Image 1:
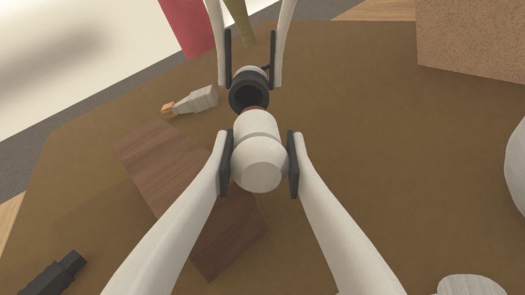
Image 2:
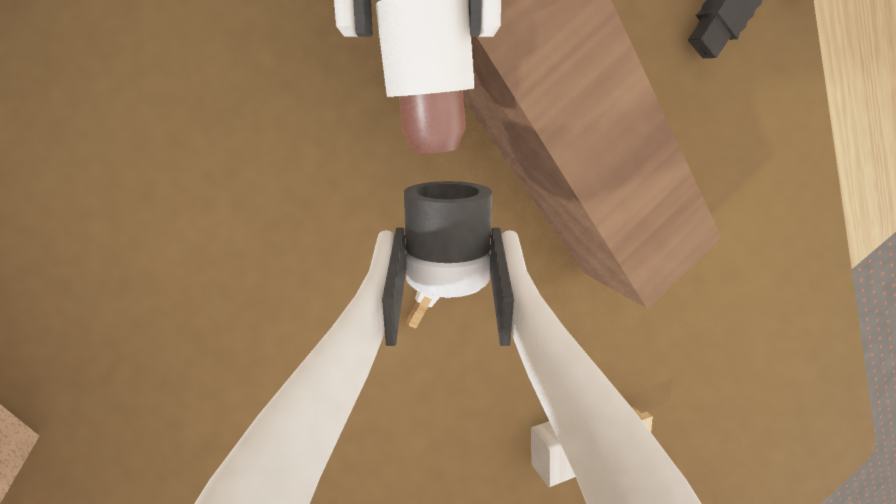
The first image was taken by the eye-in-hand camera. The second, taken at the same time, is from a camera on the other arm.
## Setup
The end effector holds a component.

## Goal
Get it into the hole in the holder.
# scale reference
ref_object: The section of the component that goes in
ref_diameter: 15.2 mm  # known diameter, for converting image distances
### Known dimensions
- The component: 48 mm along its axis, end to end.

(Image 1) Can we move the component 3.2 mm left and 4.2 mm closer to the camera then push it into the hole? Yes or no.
No. Swing the component's tail end 5° left, pivoting on its tip. Then make that move, and guide it straight in.
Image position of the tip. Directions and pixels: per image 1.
(253, 115)
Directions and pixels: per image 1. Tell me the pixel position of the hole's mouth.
(248, 99)
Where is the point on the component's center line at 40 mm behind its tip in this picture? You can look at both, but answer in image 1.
(259, 163)
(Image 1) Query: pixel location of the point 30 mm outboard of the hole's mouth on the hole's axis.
(245, 127)
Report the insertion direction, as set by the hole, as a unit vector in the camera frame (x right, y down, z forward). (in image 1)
[0.01, -0.55, 0.84]
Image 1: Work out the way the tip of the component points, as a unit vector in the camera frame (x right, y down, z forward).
[-0.08, -0.57, 0.82]
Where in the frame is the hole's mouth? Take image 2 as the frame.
(447, 191)
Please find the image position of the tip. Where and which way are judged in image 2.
(436, 150)
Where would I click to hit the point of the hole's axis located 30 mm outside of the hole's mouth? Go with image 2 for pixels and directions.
(447, 58)
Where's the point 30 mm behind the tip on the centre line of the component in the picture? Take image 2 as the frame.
(423, 16)
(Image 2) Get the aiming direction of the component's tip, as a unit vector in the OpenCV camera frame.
[0.09, 0.94, 0.33]
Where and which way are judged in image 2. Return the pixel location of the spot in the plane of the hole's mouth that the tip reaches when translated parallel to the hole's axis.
(436, 186)
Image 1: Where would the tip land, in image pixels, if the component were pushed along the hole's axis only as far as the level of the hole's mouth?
(254, 107)
